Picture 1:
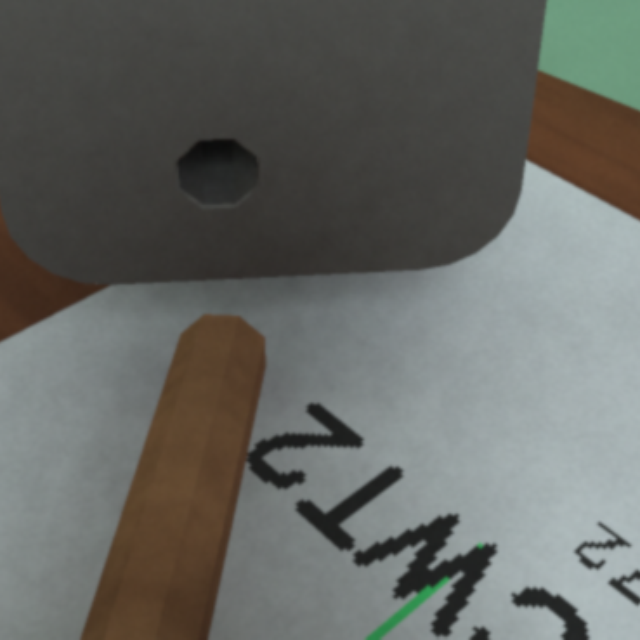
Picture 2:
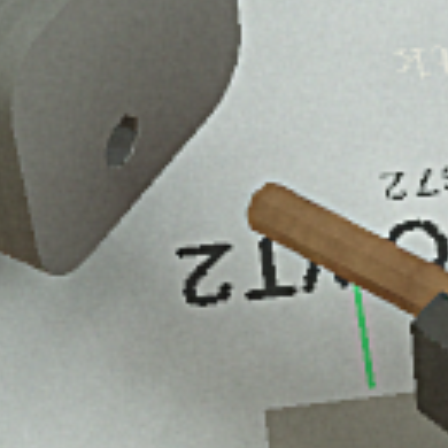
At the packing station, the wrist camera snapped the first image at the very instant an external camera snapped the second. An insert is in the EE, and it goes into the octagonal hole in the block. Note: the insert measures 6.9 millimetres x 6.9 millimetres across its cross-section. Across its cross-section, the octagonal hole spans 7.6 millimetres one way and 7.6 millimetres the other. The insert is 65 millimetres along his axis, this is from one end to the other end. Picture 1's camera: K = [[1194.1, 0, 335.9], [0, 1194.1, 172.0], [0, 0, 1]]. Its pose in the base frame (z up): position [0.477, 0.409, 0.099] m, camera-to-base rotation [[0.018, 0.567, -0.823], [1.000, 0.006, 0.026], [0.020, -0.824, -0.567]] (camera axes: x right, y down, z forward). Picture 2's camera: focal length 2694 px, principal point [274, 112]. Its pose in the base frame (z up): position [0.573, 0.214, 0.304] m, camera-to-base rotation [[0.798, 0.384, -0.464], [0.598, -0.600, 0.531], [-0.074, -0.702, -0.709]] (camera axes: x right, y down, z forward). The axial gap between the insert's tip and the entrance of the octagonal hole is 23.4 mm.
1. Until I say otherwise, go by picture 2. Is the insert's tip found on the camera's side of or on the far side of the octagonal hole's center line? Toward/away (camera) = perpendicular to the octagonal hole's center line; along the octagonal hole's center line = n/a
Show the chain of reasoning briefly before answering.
Picture 2: leading end at [263, 205], octagonal hole at [122, 142]
Picture 1: leading end at [224, 347], octagonal hole at [218, 174]
Let g be the gap along the axis, d the offset away from picture 2's camera, and s the offset downward in picture 2
s ≈ 0.6 mm
In picture 2 it looks 21.1 mm out along the axis: 0.89 g + 0.46 d = 21.1
In picture 1 it looks 0.0 mm across the axis (right is positive): 0.6 d - 0.8 s = 0.0
Solving: g = 23.3 mm, d = 0.8 mm
=> far side
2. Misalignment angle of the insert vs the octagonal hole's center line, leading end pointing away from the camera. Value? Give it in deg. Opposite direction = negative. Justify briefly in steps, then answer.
If it were straight, the insert would be seen about 66° from end-on
It's seen about 54° from end-on
Its rear end leans 66 - 54 = 12° towards the camera, so its leading end points away from the camera
=> 12
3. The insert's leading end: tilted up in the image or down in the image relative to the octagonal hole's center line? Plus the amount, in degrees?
4° up
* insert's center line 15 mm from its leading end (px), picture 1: [190, 474]
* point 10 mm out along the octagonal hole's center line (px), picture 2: [181, 166]
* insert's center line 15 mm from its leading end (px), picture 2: [343, 247]
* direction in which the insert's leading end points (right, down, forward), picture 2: [-0.72, -0.36, 0.59]
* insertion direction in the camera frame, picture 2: [-0.84, -0.33, 0.42]
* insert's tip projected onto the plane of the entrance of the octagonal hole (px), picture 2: [123, 147]
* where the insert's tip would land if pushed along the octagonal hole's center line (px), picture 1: [218, 183]
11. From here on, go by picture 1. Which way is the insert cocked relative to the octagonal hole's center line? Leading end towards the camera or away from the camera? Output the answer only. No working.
away
